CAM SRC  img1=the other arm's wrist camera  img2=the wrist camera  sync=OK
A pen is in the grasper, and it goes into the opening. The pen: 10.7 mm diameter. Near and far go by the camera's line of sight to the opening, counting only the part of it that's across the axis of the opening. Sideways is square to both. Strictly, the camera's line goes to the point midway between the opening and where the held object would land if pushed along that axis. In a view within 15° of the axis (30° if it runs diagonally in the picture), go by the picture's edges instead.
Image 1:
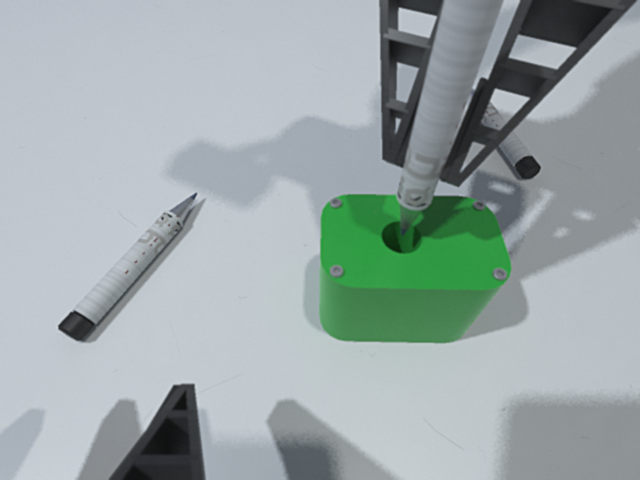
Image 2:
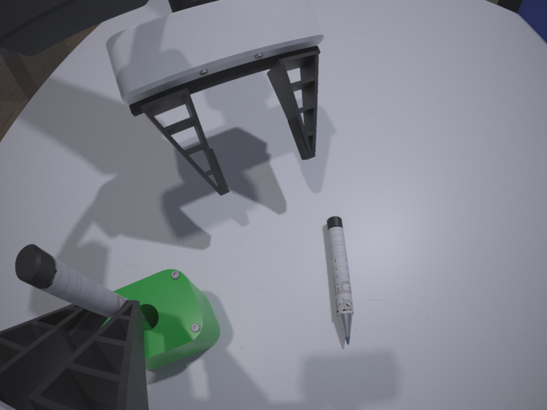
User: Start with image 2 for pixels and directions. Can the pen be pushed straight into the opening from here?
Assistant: Yes. It's lined up and straight, so push it straight in.
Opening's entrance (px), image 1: [401, 237]
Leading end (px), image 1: [402, 234]
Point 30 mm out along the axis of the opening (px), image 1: [420, 174]
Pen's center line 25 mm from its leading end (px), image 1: [418, 183]
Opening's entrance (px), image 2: [146, 317]
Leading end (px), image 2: [145, 319]
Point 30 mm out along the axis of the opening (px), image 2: [118, 305]
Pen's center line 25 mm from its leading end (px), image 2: [123, 310]
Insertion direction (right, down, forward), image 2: [0.00, 0.51, 0.86]
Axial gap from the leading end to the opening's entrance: 0.2 mm
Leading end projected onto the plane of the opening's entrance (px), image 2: [145, 319]
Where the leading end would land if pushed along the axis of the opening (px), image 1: [402, 234]
